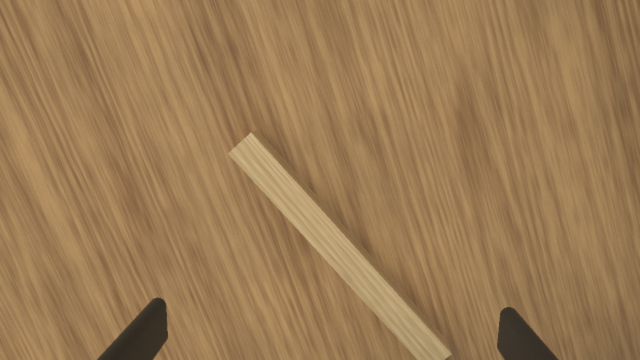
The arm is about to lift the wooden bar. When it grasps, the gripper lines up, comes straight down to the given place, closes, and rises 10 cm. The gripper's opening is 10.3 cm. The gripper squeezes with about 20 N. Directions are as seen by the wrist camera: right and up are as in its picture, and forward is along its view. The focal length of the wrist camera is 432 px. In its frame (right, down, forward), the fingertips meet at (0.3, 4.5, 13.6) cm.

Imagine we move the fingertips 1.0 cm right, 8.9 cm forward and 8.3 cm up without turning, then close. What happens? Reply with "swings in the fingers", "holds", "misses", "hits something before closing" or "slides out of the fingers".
misses

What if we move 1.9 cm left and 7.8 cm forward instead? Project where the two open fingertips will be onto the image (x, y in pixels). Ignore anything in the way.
(185, 268) and (393, 273)
